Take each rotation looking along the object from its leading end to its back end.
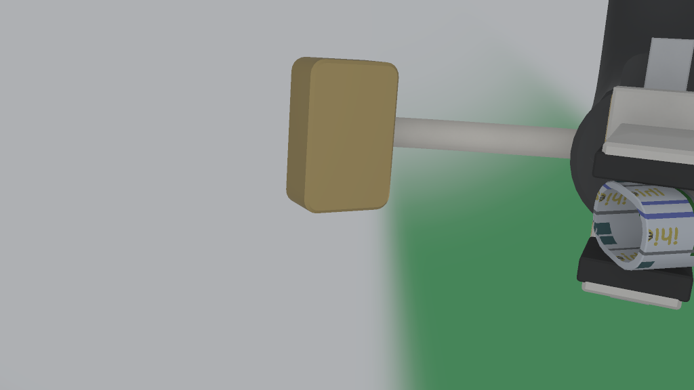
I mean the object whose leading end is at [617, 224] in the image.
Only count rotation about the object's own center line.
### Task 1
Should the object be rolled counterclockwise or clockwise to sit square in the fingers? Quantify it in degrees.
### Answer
Counterclockwise, 10.5°

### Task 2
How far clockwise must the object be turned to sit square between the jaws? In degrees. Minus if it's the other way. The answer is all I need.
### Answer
-10.5
